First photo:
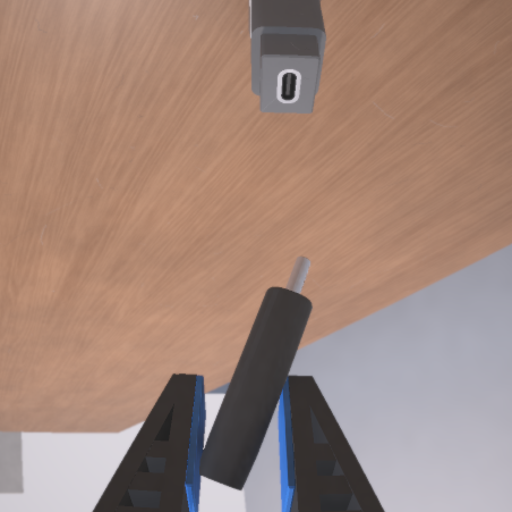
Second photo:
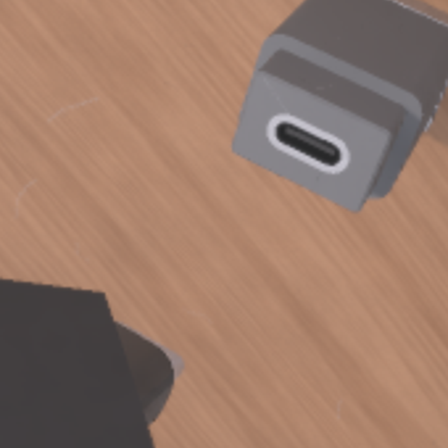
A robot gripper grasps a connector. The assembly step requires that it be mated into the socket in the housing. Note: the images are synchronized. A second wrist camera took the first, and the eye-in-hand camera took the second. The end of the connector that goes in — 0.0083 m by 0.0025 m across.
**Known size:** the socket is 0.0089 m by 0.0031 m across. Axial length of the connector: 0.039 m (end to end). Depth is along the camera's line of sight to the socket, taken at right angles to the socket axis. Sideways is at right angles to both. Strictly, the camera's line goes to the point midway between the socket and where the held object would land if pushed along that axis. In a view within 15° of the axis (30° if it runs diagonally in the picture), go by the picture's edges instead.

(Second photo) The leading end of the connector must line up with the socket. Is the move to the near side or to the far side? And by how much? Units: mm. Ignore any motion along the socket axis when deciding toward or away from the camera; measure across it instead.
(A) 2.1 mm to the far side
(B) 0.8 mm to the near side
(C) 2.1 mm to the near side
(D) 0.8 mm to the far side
B
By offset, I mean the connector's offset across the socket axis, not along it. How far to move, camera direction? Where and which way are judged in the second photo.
0.8 mm toward the camera.
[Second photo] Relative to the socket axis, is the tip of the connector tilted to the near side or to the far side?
Far side
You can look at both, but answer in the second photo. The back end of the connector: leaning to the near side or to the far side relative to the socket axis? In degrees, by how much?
Near side, 19.6°
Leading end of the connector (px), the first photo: (302, 266)
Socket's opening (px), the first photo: (288, 86)
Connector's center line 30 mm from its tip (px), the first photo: (240, 428)
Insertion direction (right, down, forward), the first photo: [0.02, -0.95, 0.30]
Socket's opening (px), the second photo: (308, 143)
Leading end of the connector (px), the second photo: (145, 348)
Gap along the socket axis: 44.4 mm
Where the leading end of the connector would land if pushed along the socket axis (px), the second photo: (302, 146)
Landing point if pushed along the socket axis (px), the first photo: (291, 88)
